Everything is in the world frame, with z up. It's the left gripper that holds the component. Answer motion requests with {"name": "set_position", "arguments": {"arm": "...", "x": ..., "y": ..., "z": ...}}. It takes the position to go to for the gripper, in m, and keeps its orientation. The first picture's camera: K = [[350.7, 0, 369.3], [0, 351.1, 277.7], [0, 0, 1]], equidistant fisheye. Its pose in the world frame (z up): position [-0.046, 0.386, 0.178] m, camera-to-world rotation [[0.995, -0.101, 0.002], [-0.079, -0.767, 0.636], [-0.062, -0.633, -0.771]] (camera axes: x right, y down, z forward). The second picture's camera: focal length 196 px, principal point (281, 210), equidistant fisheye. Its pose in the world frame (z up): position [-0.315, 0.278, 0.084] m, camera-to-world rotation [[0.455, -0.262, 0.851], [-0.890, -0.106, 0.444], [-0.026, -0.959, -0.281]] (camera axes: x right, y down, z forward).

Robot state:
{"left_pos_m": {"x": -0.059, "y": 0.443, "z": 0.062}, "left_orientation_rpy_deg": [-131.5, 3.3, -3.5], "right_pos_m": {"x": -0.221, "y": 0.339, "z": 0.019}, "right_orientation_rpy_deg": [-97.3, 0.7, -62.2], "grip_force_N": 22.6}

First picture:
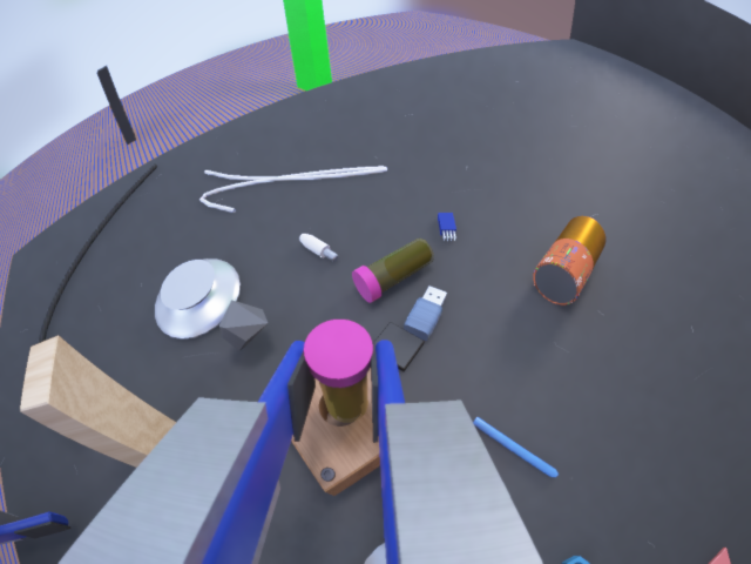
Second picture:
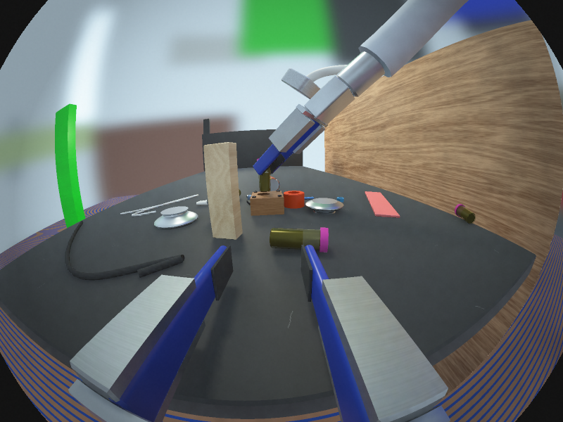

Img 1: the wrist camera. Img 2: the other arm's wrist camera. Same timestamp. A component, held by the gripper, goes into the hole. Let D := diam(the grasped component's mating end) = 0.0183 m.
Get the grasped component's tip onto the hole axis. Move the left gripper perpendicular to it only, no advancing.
{"name": "set_position", "arguments": {"arm": "left", "x": -0.063, "y": 0.444, "z": 0.062}}

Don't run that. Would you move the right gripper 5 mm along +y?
{"name": "set_position", "arguments": {"arm": "right", "x": -0.221, "y": 0.344, "z": 0.019}}
